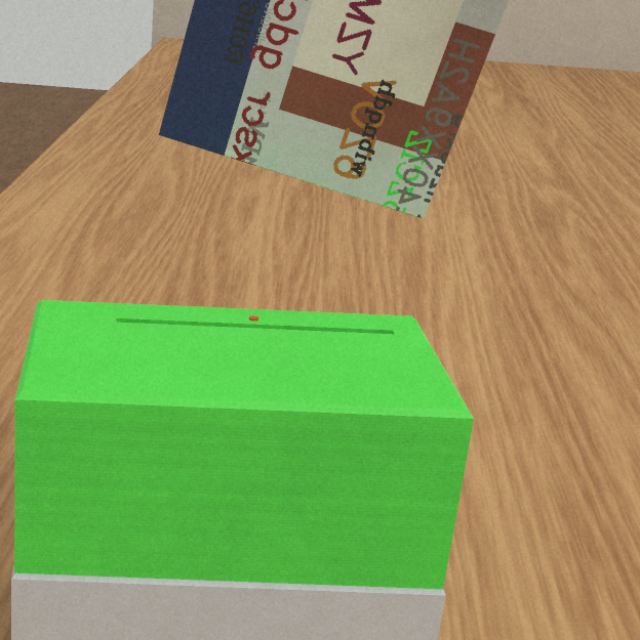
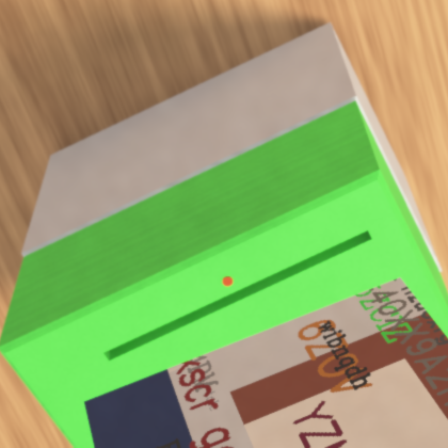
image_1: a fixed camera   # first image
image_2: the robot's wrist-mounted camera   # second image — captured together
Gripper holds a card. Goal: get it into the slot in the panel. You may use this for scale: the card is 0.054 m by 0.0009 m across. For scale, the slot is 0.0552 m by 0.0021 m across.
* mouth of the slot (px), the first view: (255, 326)
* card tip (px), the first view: (290, 176)
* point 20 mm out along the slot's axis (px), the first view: (264, 229)
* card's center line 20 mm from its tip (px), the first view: (322, 76)
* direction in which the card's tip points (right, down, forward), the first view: [-0.25, 0.85, 0.47]
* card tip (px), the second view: (247, 338)
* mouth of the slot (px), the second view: (237, 296)
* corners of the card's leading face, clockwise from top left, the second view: (92, 397), (392, 279), (393, 283), (94, 401)
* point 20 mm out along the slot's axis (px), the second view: (240, 356)
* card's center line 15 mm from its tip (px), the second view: (273, 390)
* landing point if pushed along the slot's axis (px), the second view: (242, 252)
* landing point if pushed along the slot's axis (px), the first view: (276, 313)
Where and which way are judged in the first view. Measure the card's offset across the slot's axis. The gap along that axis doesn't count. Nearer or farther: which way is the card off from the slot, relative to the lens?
Farther
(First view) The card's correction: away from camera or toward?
Toward the camera.
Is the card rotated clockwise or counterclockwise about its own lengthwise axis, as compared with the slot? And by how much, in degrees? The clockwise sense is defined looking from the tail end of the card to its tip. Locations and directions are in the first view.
12° clockwise
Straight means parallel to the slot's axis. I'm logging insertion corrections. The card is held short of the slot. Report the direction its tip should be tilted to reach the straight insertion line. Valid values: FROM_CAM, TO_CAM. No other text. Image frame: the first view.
TO_CAM
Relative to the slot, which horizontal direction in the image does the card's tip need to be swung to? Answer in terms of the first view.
Right
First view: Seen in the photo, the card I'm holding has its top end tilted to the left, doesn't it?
No
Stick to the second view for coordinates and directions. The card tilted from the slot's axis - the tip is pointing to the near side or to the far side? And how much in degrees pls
0°
